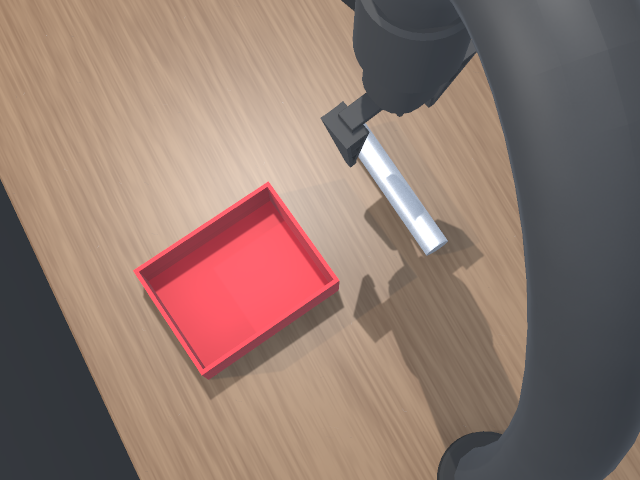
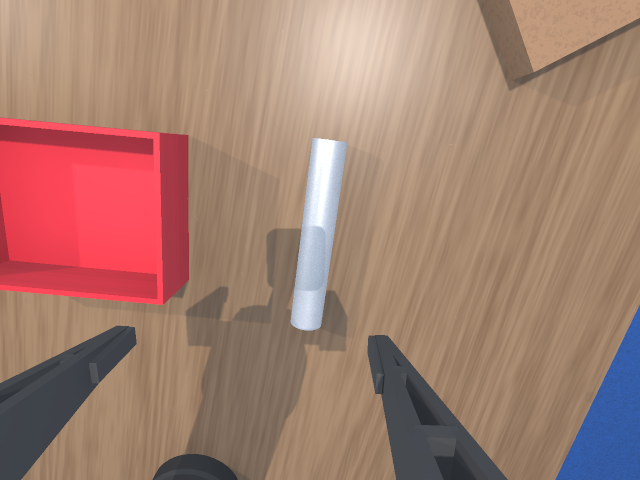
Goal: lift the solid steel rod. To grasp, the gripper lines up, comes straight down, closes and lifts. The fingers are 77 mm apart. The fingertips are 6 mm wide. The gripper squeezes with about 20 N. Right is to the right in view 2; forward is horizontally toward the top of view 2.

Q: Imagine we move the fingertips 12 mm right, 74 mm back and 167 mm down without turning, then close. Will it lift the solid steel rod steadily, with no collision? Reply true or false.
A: false

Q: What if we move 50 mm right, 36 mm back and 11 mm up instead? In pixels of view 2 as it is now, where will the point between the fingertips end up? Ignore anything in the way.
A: [404, 455]

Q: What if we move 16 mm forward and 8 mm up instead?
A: [243, 303]

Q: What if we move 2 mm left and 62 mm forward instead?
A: [234, 145]
